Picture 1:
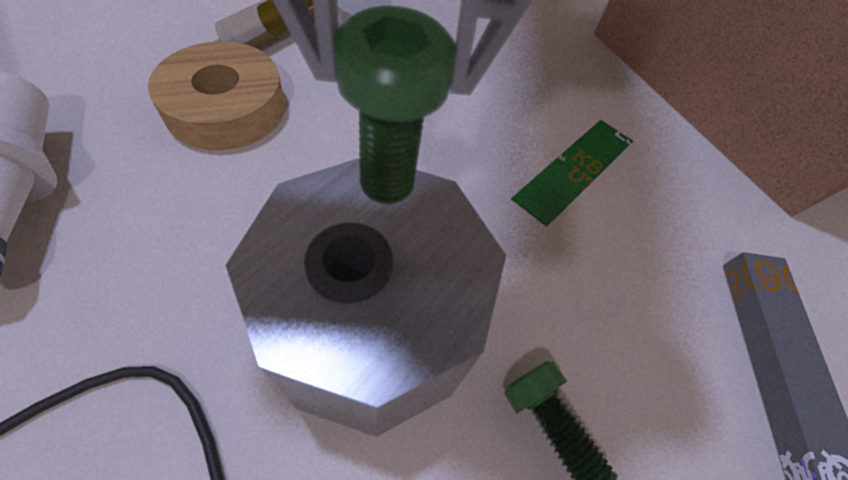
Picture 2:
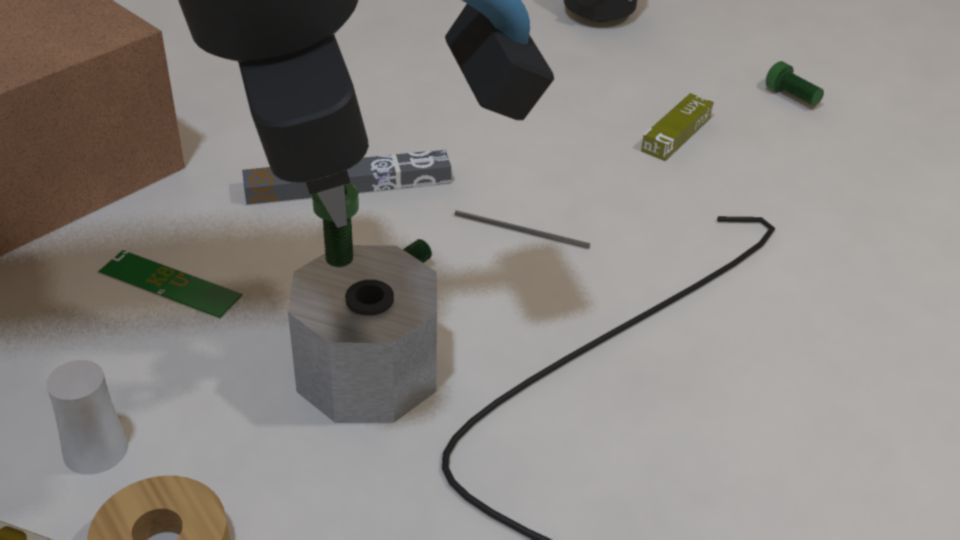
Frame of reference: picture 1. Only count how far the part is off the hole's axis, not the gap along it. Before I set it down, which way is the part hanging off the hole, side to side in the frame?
Right

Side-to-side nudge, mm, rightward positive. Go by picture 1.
-9.0 mm

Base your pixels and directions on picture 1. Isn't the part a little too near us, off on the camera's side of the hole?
No

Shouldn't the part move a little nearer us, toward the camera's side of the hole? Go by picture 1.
Yes

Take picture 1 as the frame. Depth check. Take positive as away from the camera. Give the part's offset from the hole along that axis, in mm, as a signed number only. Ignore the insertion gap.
+9.6
